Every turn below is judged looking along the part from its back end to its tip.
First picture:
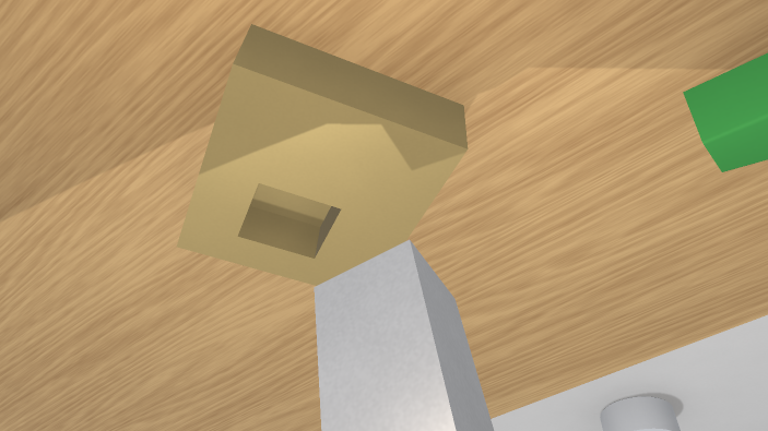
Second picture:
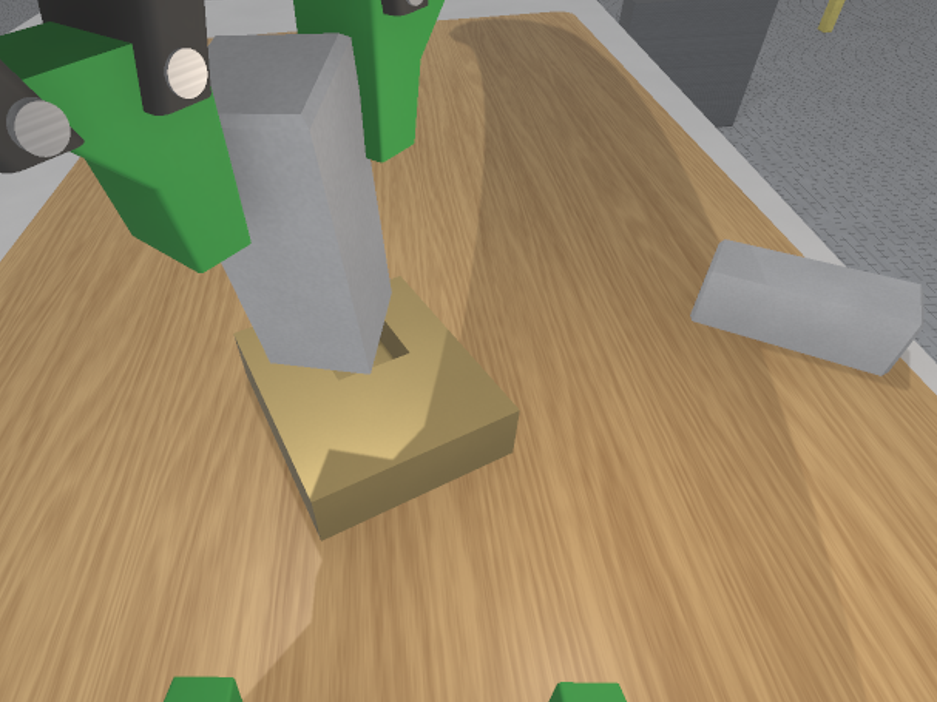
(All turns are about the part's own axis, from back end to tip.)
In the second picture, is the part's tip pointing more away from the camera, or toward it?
away

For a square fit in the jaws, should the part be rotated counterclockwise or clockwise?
clockwise
